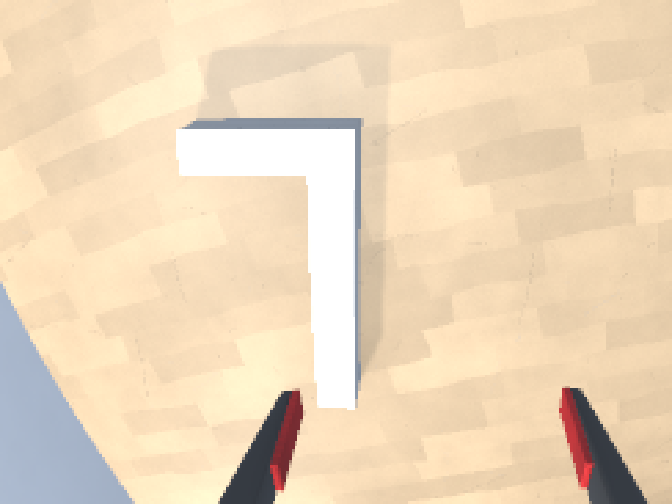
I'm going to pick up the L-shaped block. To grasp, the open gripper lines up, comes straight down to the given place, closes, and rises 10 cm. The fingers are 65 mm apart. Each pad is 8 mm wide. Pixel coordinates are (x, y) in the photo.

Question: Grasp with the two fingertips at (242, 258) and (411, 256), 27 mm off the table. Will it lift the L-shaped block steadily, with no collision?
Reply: No
